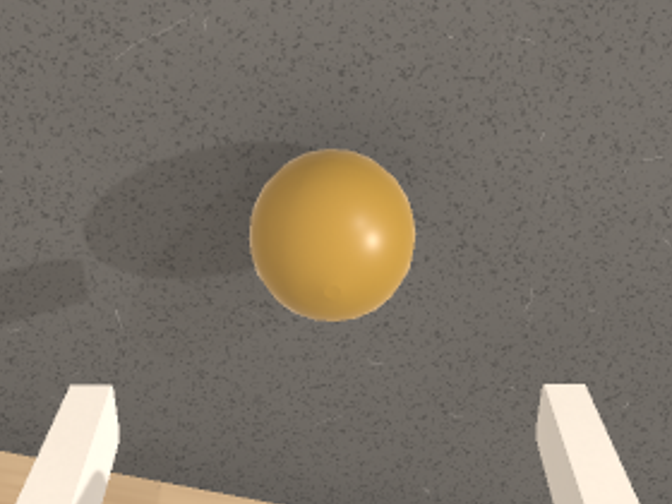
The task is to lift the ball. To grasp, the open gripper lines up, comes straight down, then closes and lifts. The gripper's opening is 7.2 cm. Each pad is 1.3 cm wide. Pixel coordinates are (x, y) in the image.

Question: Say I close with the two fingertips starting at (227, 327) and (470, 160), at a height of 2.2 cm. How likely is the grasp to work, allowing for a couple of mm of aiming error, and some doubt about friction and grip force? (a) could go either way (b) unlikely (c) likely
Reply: c
